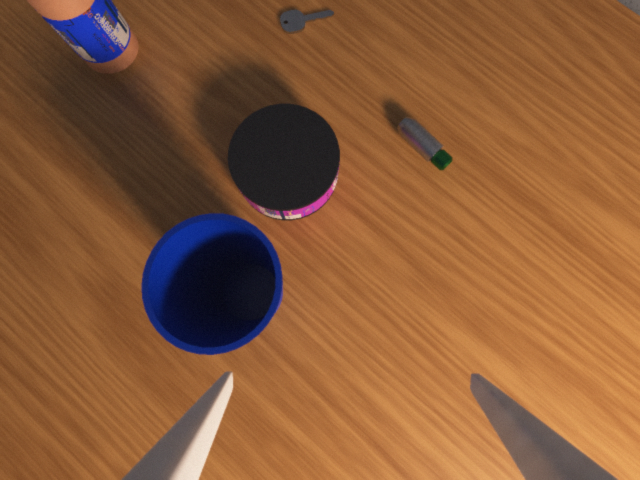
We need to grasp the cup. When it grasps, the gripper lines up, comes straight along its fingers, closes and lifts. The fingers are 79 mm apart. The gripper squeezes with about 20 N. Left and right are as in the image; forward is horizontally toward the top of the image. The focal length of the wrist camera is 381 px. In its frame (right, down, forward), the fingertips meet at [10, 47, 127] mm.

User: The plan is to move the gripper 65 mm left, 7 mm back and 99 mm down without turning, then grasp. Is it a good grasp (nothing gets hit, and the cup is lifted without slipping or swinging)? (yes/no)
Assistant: no

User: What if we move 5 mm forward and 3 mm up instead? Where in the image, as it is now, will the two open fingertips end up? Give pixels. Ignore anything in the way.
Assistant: [231, 365] and [472, 366]

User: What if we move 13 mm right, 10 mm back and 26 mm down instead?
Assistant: [280, 393] and [481, 394]

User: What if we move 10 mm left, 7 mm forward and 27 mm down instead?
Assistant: [225, 350] and [419, 351]
